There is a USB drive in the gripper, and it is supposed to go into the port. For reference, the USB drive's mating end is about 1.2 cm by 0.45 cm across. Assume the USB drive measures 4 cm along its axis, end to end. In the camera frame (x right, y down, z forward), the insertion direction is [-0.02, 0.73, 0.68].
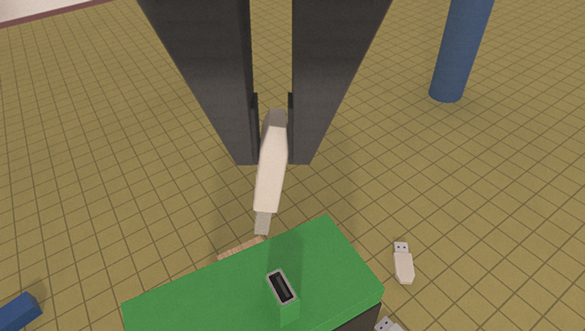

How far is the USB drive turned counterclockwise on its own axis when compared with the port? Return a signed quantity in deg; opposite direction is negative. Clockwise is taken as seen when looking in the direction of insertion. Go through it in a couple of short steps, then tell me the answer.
Across its leading end, its midline runs from [255, 220] to [268, 221]
Matched to the port, that would run from [255, 222] to [268, 218]
So it's rolled about 27° clockwise
=> -27
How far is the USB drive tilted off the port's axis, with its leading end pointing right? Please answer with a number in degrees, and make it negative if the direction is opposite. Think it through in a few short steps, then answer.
Leading end at [261, 220]
30 mm back along its center line: [273, 147]
If it were straight, that would be at [256, 151]
The difference has a component of 16.6 px right
At about 3.71 px/mm, that's 16.6 / 3.71 = 4.5 mm
Its back end leans asin(4.5 / 30) = 9° that way, so its leading end points left
=> -9
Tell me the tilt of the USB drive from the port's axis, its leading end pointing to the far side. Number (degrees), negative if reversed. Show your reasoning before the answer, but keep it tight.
If it were straight, the USB drive would be seen about 38° from end-on
It's seen about 42° from end-on
Its back end leans 42 - 38 = 4° to the far side, so its leading end points to the near side
=> -4
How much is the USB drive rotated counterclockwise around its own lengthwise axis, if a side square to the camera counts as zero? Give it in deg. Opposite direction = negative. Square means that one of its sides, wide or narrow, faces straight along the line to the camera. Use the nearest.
+4
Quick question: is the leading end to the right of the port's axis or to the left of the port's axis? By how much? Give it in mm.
5.7 mm left
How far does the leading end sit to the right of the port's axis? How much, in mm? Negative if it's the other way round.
-5.7
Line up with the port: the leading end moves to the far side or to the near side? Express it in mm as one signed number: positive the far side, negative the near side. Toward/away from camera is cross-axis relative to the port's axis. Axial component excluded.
-4.4
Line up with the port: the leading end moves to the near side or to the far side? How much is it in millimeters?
4.4 mm to the near side
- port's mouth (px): [280, 286]
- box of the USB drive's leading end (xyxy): [253, 206, 269, 235]
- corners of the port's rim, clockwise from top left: [268, 276], [279, 271], [294, 297], [282, 303]
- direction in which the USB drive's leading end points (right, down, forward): [-0.16, 0.77, 0.62]
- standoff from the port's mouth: 37.1 mm
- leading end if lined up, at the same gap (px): [279, 230]
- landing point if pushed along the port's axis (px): [266, 277]
